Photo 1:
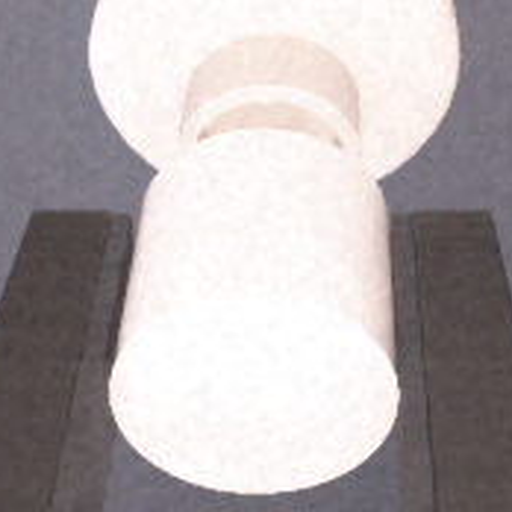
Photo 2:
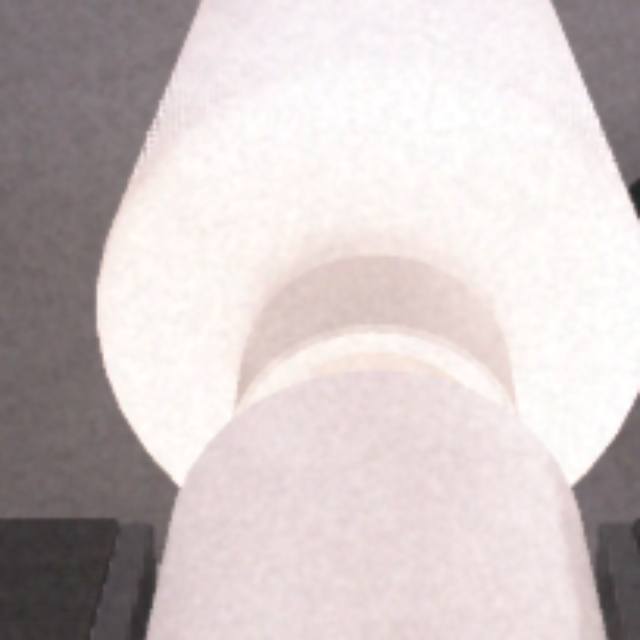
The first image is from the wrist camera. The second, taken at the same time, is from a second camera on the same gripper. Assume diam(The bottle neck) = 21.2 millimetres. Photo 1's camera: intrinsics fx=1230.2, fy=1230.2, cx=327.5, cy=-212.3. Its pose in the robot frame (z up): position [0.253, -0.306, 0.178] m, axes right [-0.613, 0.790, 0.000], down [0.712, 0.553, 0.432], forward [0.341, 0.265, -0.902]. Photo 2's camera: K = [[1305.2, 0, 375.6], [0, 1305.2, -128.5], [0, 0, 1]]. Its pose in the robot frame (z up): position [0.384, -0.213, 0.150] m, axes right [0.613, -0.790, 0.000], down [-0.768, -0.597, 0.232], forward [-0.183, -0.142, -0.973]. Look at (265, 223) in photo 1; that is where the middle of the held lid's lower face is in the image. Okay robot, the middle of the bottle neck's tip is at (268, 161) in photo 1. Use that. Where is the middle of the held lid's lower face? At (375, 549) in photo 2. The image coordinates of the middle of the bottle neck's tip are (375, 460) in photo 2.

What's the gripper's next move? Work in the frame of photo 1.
It's lined up and straight, so push it straight on.

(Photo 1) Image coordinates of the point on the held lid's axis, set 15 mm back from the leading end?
(257, 339)

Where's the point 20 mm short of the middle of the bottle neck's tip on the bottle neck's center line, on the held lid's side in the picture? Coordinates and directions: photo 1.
(259, 302)

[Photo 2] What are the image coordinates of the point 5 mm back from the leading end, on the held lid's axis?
(375, 610)

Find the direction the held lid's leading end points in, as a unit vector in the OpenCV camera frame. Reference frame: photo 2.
[0.00, -0.23, 0.97]

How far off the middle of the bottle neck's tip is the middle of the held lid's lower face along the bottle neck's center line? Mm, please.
9.0 mm

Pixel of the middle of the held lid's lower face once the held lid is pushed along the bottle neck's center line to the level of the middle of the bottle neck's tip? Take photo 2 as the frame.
(375, 455)

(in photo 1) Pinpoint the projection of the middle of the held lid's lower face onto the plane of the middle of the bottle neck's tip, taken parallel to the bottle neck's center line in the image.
(268, 163)
